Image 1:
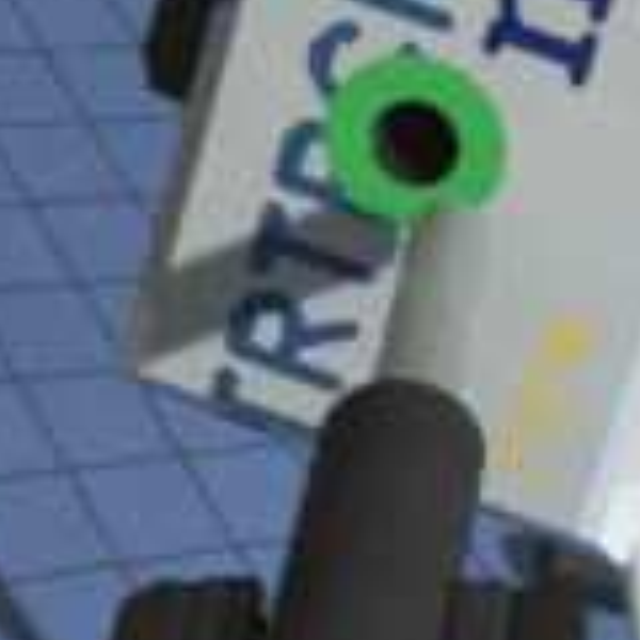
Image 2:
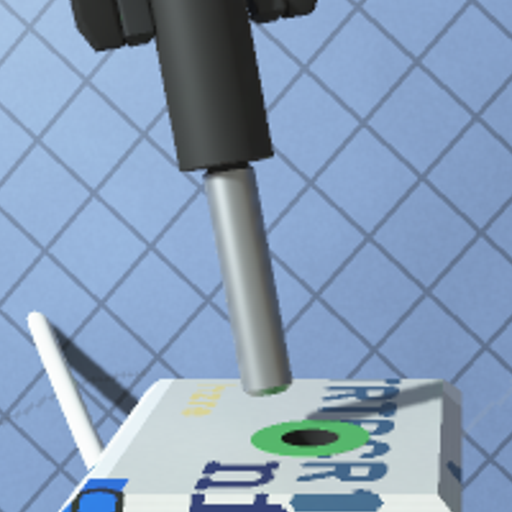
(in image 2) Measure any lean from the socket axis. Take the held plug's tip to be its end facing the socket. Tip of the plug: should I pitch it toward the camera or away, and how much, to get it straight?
Away, 9.7°

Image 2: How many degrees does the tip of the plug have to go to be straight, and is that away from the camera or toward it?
9.7°, away from the camera

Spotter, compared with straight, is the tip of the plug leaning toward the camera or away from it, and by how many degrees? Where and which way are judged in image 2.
Toward the camera, 9.7°

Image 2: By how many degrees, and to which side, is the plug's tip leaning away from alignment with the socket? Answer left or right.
8.4 degrees, right

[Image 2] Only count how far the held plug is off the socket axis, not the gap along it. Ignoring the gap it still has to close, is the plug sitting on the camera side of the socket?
No

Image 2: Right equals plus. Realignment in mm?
3.1 mm

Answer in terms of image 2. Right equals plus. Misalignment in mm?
-3.1 mm
